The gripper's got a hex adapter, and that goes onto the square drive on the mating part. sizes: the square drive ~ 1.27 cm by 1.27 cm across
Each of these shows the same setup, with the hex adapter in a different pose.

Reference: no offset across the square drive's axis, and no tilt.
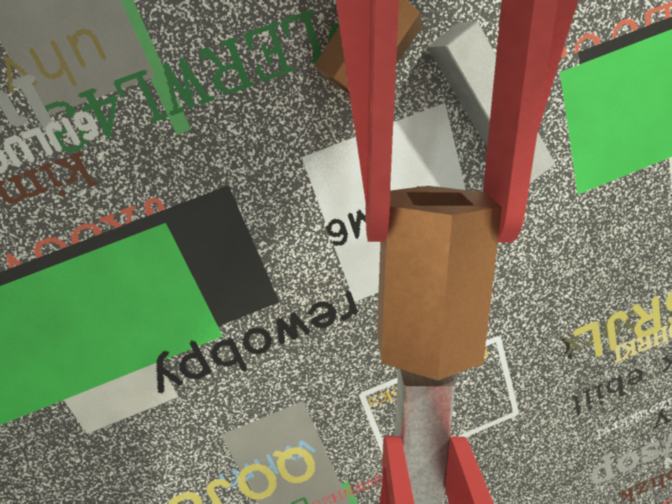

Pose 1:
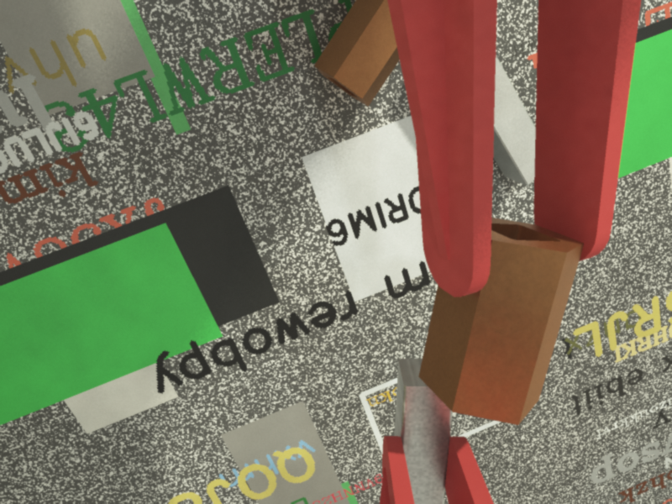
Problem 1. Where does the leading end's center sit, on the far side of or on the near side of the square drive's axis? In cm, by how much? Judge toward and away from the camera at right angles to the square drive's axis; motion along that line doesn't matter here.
0.72 cm to the near side
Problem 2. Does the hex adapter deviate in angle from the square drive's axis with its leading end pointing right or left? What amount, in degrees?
7° left
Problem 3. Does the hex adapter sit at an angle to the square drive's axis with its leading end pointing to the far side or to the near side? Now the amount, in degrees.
5° to the near side
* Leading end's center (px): (477, 389)

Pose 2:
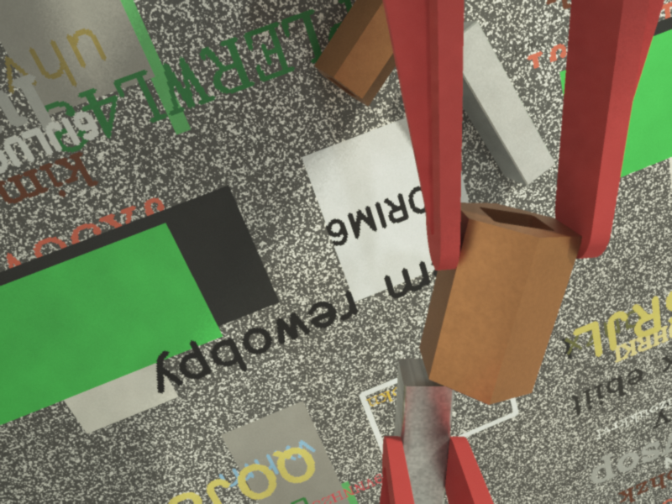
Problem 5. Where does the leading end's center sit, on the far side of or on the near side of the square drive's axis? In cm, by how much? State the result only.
0.27 cm to the near side
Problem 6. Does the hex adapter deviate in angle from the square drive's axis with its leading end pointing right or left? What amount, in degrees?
8° left
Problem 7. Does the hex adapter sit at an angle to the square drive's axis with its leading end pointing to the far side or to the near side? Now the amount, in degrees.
3° to the near side
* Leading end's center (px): (472, 370)

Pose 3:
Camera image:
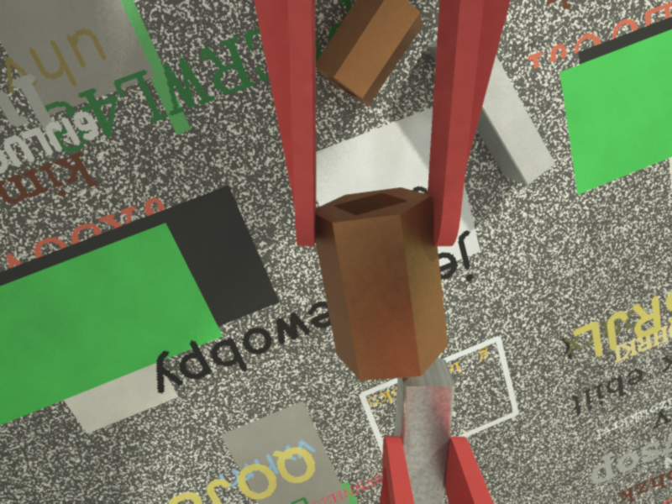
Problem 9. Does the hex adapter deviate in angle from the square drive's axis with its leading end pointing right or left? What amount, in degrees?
10° right
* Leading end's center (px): (391, 351)

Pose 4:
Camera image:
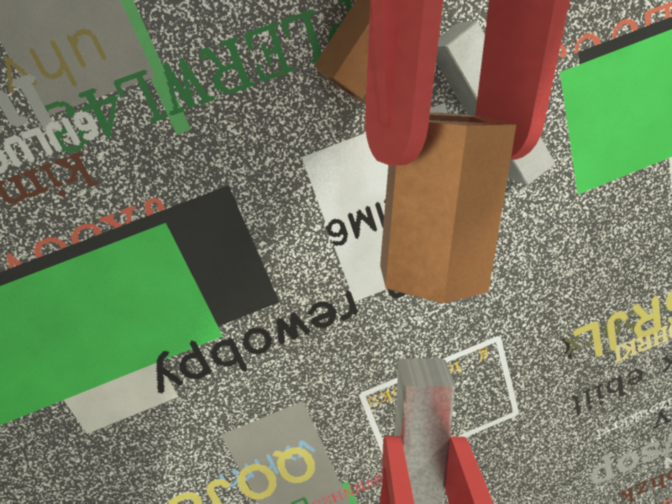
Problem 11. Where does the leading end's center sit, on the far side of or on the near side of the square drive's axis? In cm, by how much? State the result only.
0.40 cm to the far side
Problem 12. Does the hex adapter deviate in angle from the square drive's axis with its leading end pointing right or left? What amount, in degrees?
2° left
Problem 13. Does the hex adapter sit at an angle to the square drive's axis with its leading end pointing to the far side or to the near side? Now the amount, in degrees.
0°
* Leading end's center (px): (431, 279)

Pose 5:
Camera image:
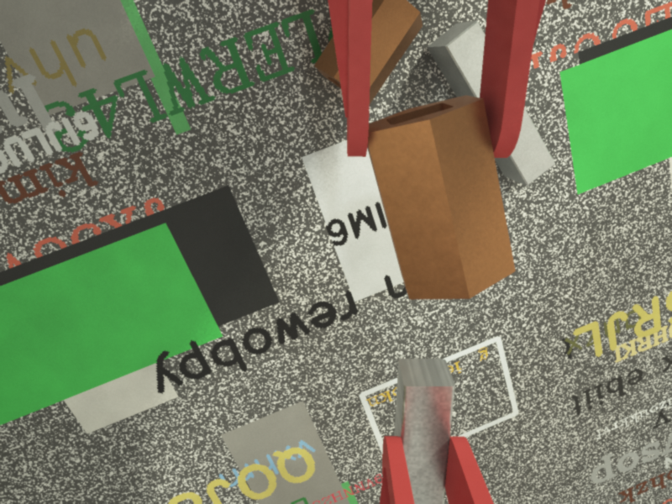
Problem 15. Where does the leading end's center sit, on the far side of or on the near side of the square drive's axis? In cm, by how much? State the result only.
0.12 cm to the far side
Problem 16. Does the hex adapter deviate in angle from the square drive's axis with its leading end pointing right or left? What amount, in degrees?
16° right
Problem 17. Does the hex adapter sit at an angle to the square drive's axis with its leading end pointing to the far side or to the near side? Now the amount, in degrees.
4° to the far side
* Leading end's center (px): (455, 274)

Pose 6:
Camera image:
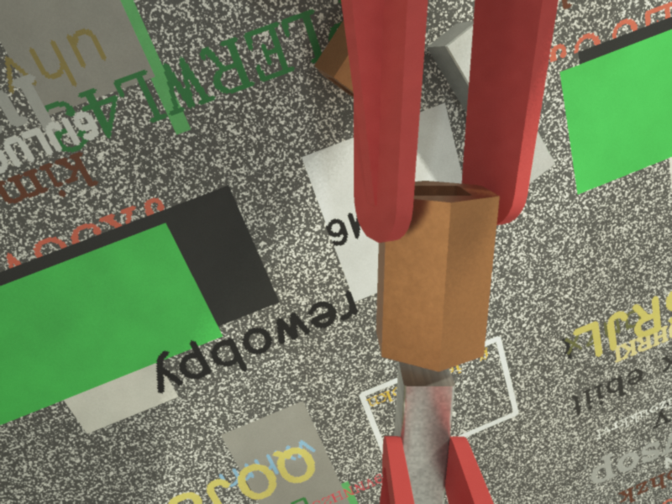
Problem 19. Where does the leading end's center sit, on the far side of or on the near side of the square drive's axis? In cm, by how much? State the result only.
0.00 cm
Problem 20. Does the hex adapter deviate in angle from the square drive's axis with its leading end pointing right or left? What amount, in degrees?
1° right
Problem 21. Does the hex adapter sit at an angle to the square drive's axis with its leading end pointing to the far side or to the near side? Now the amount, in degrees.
2° to the near side
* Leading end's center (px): (427, 343)

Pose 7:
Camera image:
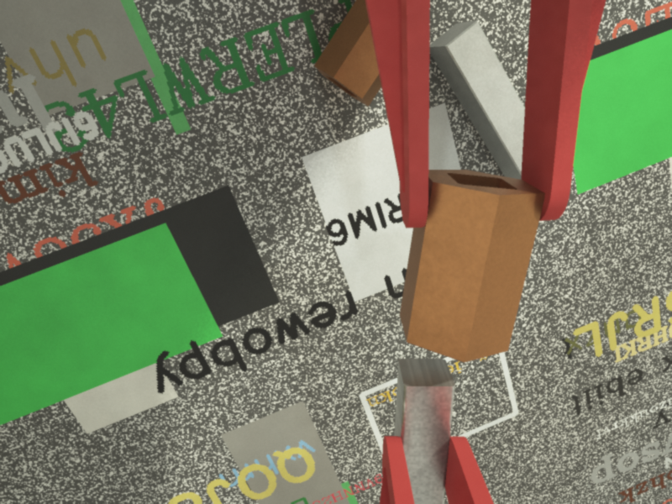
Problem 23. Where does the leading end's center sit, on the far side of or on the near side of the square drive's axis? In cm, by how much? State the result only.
0.22 cm to the far side
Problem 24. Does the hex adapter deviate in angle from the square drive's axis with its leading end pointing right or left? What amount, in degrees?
5° left
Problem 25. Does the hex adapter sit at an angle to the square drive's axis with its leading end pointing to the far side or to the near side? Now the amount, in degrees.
1° to the near side
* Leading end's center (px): (451, 333)
